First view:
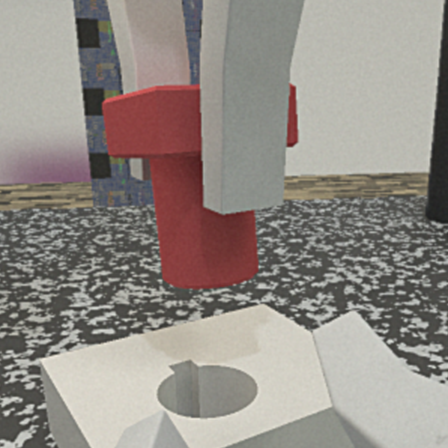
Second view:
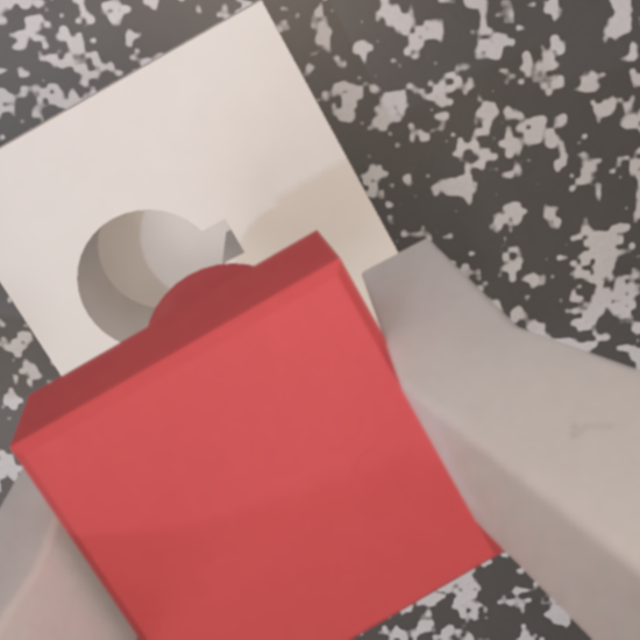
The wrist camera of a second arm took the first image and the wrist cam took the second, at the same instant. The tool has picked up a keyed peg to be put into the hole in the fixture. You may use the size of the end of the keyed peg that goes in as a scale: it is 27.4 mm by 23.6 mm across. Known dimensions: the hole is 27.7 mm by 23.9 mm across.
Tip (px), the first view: (211, 277)
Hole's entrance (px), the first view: (207, 389)
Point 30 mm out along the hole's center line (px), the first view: (203, 270)
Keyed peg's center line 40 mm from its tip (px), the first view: (196, 108)
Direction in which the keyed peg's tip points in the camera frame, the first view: [0.07, 0.97, 0.24]
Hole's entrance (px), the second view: (150, 280)
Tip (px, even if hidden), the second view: (230, 344)
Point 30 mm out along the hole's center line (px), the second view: (123, 355)
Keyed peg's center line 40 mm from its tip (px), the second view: (263, 485)
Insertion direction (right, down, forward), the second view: [0.00, -0.23, 0.97]
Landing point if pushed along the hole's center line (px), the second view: (235, 288)
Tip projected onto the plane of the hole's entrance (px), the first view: (213, 361)
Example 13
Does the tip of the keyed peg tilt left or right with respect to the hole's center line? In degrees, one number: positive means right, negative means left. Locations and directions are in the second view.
-5.2
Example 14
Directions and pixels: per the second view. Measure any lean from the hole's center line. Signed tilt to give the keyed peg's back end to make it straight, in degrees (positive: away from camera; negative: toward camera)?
+4.8°
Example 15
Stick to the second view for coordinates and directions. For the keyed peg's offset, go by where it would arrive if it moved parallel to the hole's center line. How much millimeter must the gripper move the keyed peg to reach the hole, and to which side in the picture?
13.7 mm to the left
